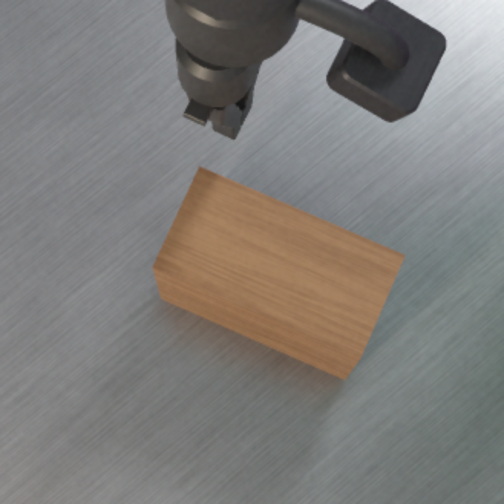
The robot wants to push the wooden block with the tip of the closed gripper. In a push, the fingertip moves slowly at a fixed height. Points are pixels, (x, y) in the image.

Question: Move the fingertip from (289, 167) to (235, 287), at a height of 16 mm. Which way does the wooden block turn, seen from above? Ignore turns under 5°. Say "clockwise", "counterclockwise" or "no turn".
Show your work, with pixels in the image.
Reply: In the image, it goes mostly down.
The center of mass is at (275, 278). Projected to the push's height, it's at (273, 288).
The push's line passes left of the center of mass.
Pushing down, left of the center of mass, turns it counterclockwise.
Answer: counterclockwise
